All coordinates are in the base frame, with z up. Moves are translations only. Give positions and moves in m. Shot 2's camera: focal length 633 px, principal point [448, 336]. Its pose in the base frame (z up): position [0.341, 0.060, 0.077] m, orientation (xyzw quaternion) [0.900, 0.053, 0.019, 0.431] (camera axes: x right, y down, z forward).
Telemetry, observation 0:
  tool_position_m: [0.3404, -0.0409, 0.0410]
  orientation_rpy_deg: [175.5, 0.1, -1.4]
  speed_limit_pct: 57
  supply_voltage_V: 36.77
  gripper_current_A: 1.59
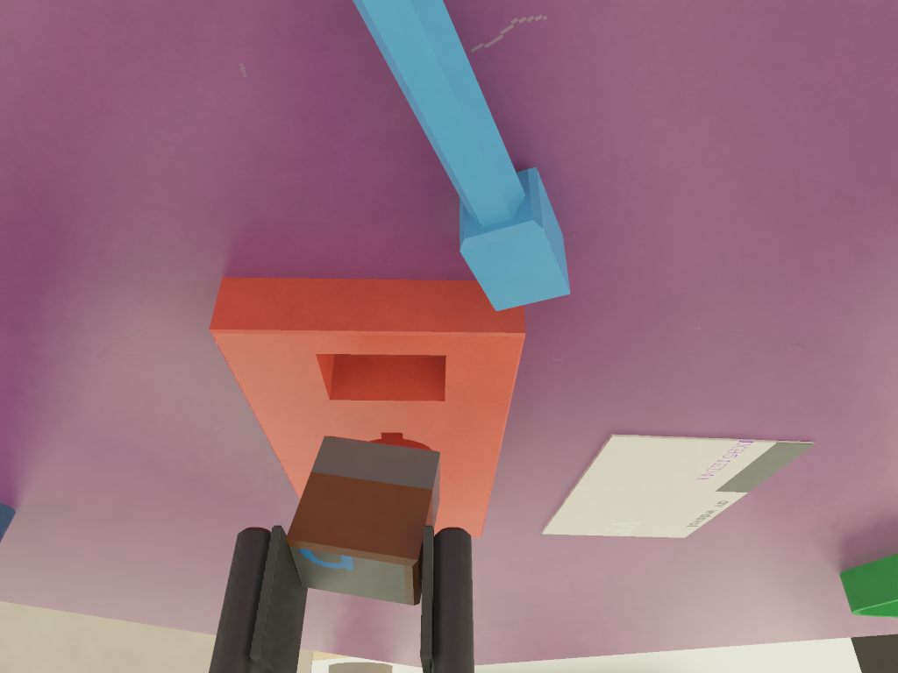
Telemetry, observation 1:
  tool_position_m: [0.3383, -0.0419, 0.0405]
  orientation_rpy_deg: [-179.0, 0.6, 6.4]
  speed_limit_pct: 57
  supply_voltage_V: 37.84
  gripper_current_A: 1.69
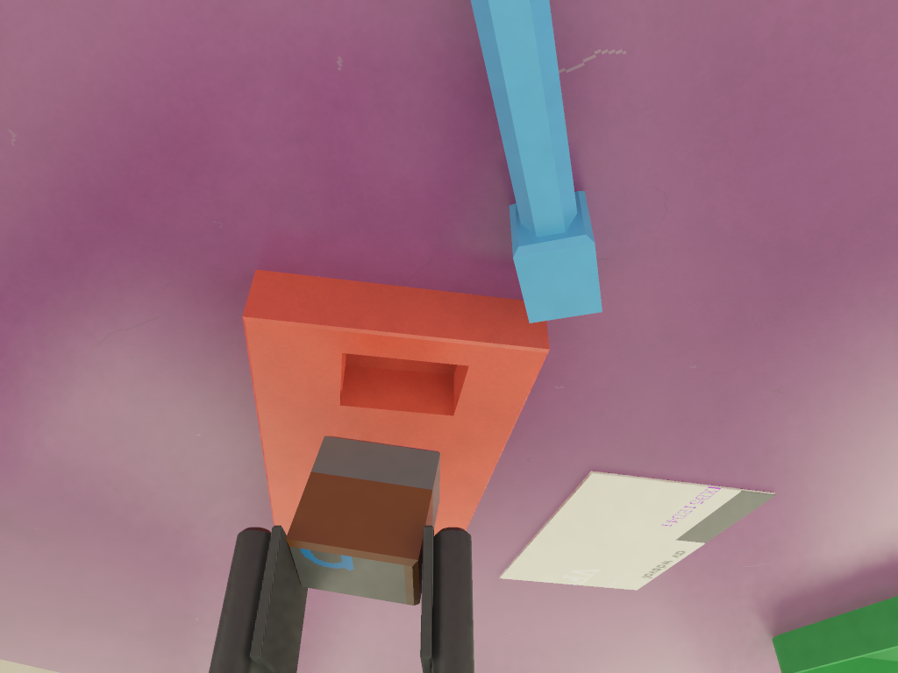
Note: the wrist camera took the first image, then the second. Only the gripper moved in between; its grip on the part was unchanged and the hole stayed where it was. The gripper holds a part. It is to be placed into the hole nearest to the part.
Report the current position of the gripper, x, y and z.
[0.3383, -0.0419, 0.0405]
